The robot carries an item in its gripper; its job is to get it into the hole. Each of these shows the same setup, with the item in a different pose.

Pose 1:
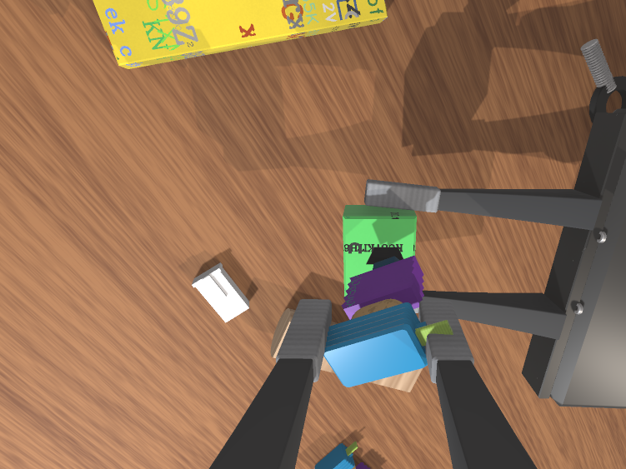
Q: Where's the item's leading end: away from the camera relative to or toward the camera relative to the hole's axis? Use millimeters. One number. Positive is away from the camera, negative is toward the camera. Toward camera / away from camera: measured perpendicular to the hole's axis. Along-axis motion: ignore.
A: 0
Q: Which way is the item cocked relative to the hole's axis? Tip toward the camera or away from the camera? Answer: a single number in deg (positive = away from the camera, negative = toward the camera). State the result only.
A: -8.1
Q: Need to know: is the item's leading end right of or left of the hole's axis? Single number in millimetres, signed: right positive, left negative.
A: 0
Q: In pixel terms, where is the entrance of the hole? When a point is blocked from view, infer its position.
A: (386, 255)
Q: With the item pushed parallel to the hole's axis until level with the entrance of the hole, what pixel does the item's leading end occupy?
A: (386, 254)
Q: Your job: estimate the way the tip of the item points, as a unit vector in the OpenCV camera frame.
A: [0.11, -0.46, 0.88]

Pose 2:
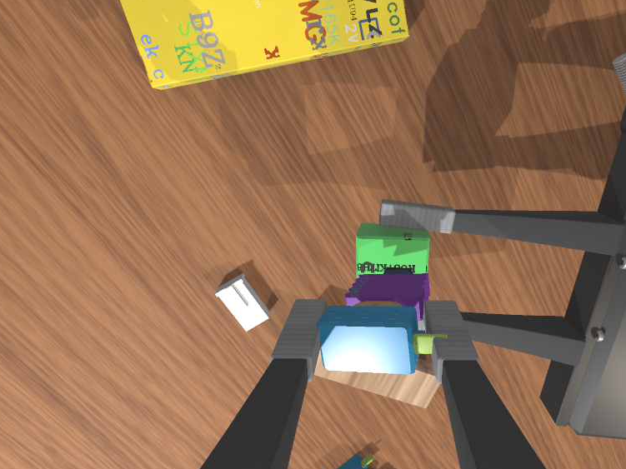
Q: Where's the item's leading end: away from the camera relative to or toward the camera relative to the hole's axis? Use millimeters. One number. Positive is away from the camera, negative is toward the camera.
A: -4
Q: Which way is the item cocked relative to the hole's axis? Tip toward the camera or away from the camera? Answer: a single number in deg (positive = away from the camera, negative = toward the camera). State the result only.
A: -0.8
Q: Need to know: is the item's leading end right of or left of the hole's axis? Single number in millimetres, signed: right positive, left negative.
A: 0
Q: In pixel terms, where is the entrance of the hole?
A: (398, 276)
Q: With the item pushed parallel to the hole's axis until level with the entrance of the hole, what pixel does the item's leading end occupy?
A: (397, 266)
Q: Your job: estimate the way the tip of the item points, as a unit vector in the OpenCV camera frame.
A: [0.24, -0.31, 0.92]

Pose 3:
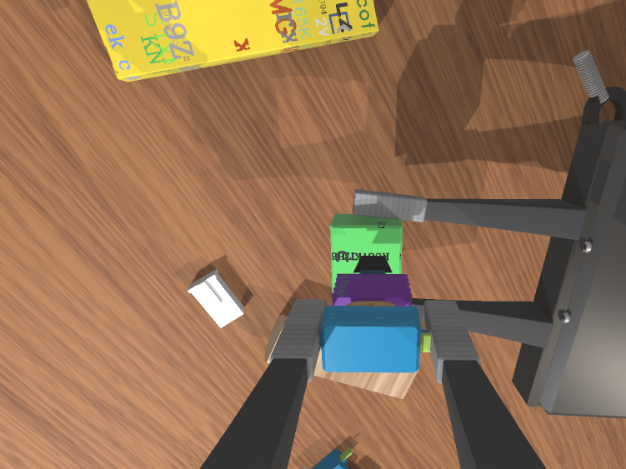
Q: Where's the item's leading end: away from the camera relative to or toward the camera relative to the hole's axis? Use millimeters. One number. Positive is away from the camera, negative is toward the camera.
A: 0
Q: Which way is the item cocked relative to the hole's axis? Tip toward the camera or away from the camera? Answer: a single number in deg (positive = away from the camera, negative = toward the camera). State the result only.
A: 0.0
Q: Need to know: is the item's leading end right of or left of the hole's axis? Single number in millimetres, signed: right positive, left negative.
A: 0
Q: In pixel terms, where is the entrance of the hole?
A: (372, 264)
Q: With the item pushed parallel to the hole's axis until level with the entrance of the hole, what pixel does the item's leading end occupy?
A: (372, 264)
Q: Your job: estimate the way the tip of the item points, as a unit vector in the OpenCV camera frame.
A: [0.01, -0.31, 0.95]

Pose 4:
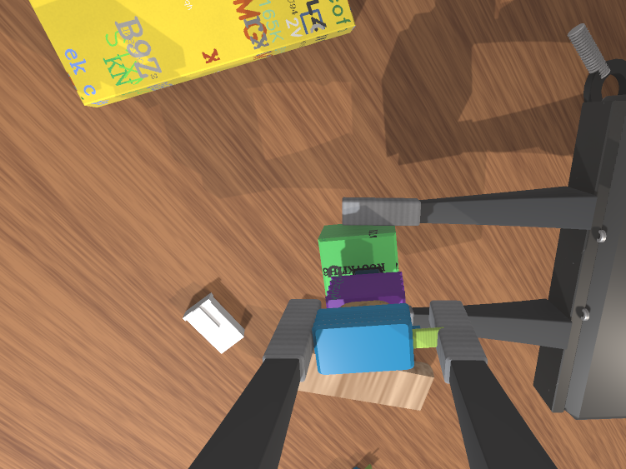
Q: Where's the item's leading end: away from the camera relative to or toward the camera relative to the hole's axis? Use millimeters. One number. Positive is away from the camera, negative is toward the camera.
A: 0
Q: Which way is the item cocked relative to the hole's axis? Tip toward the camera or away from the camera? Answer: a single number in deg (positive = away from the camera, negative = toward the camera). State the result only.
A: 0.0
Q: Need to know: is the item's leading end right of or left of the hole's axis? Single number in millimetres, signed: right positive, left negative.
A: 0
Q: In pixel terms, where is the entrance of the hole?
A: (368, 276)
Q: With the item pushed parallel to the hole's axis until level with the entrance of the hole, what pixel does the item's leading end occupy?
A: (367, 276)
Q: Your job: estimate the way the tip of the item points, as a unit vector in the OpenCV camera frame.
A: [0.01, -0.31, 0.95]

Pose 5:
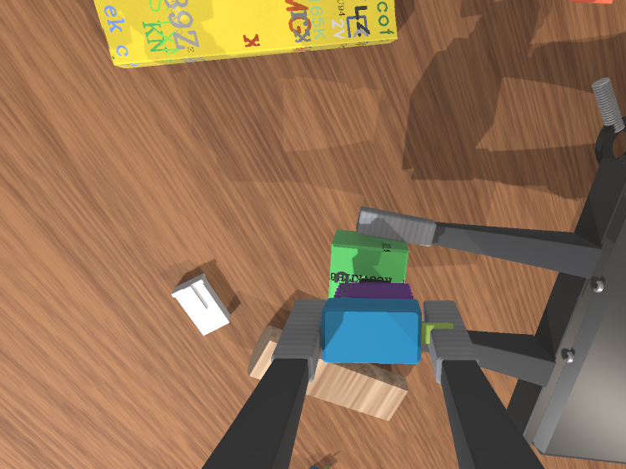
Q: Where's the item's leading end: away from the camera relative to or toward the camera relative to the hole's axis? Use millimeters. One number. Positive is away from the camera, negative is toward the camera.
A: 0
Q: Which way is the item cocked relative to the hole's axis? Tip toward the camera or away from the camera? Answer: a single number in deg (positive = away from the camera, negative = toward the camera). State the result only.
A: +10.0
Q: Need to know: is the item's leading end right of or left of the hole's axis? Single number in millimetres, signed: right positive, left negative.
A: 0
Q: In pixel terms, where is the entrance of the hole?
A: (373, 288)
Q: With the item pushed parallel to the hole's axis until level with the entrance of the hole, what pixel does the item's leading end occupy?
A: (374, 287)
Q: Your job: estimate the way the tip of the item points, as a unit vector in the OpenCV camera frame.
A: [0.02, -0.14, 0.99]

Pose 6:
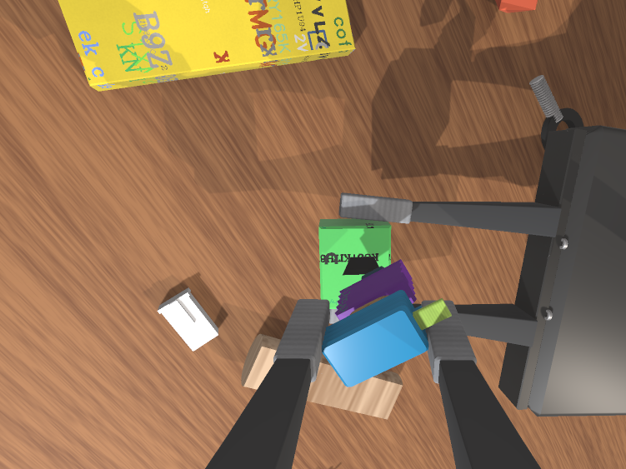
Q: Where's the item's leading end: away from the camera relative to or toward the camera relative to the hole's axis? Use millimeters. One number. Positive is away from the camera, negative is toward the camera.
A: +2
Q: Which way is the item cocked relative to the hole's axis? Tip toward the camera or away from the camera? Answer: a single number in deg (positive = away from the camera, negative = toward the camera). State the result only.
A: -3.6
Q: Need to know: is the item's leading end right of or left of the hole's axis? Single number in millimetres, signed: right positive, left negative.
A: +4
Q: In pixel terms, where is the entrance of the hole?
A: (362, 265)
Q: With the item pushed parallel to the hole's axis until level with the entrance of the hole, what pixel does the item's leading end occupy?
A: (372, 268)
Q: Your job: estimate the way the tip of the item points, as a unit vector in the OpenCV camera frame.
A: [0.01, -0.31, 0.95]
